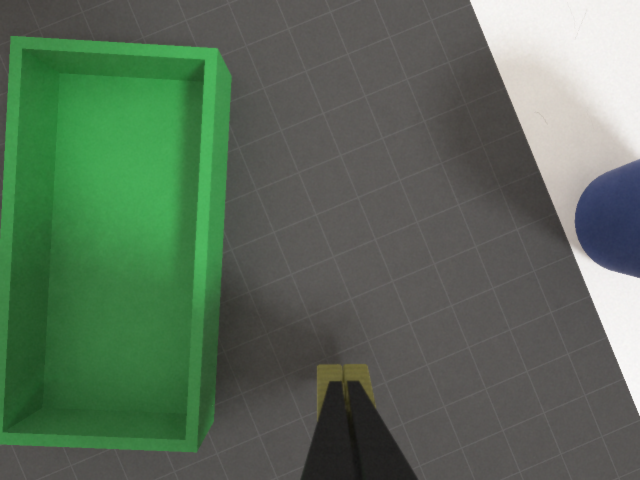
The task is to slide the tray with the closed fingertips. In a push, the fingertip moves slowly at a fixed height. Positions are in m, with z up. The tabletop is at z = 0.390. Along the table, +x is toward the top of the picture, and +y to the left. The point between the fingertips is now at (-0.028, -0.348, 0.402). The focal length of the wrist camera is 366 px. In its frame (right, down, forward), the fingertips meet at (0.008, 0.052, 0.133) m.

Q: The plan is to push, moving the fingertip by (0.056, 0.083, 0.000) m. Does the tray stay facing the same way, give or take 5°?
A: Yes.

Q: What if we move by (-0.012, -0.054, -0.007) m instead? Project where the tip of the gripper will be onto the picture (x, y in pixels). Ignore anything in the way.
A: (480, 406)

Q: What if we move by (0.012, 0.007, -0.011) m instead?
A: (322, 342)
